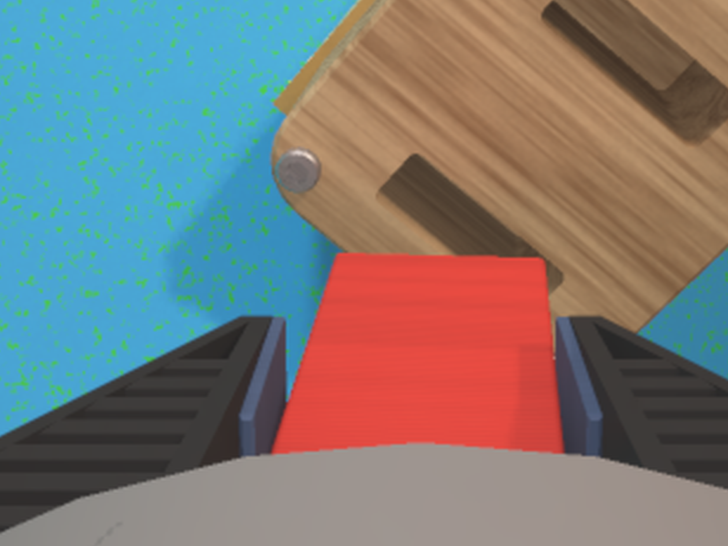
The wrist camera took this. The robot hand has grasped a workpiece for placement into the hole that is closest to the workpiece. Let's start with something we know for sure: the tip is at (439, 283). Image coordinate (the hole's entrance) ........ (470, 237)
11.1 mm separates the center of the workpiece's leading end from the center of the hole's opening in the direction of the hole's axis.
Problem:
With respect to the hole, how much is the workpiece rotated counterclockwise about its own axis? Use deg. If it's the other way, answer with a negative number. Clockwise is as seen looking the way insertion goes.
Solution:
41
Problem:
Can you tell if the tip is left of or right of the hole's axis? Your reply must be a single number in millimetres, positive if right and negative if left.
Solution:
-3.2
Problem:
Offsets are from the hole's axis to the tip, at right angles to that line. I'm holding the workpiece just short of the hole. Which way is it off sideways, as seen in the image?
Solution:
Left.
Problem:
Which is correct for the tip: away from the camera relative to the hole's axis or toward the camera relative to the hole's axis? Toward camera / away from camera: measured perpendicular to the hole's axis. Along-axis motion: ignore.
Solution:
Away
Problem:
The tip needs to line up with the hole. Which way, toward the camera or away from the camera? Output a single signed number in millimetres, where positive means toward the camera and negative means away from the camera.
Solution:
1.3
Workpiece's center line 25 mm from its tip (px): (426, 408)
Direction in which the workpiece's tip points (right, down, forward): [0.07, -0.27, 0.96]
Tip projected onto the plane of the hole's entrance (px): (444, 243)
